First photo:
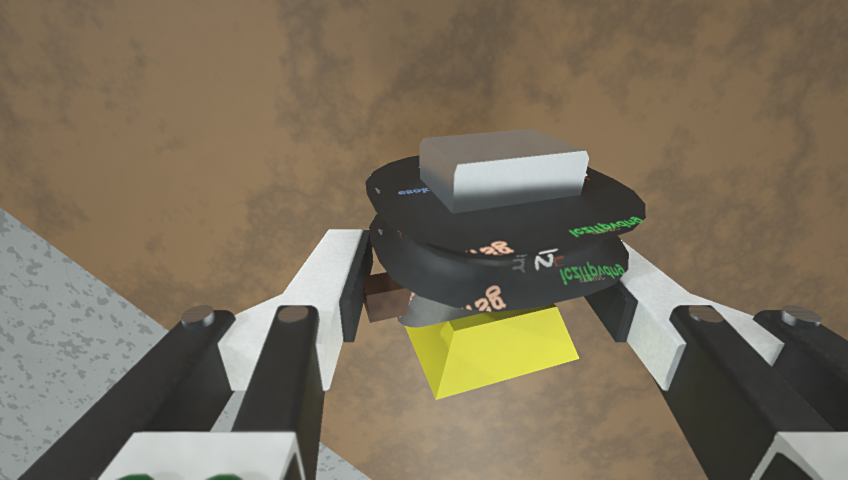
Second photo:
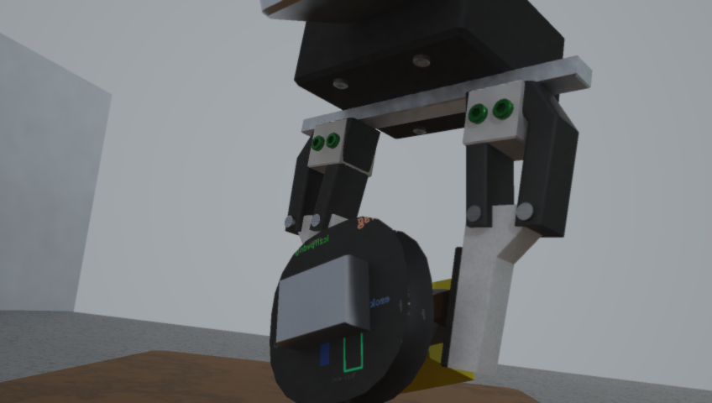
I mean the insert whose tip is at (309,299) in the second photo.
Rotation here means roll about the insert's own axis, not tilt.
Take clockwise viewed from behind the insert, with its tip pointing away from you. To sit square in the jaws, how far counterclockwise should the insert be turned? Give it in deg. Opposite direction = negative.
18.2
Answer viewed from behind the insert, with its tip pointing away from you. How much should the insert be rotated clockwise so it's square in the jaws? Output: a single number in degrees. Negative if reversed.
-18.2
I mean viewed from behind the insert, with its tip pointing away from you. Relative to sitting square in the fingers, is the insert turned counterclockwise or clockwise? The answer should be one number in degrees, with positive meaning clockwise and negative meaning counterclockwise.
18.2
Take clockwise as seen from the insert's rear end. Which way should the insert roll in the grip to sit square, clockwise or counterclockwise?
counterclockwise
